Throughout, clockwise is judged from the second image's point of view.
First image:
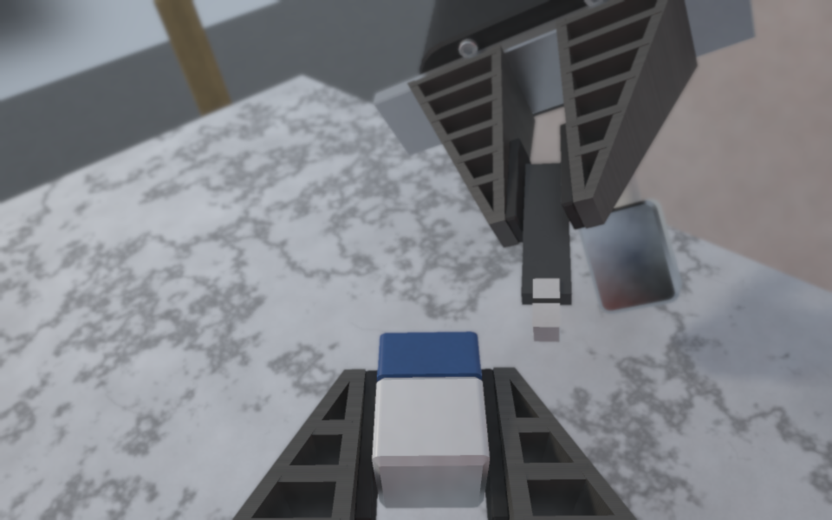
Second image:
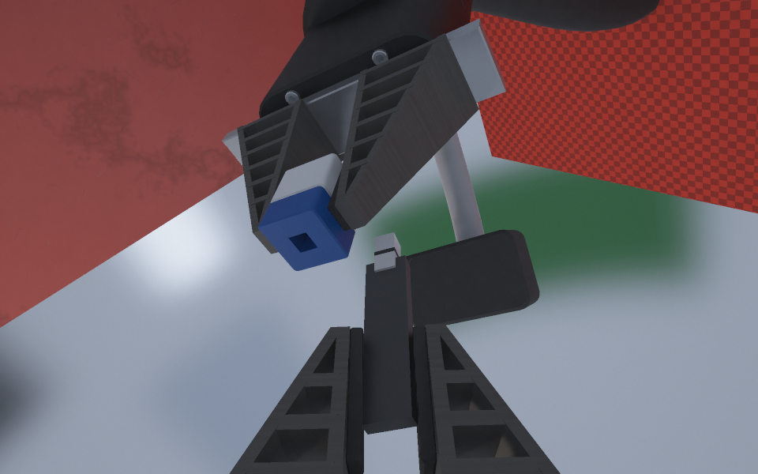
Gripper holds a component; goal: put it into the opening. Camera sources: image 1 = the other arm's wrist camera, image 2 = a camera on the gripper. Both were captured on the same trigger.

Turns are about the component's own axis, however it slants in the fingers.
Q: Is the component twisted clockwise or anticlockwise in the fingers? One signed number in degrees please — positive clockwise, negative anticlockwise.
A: -18
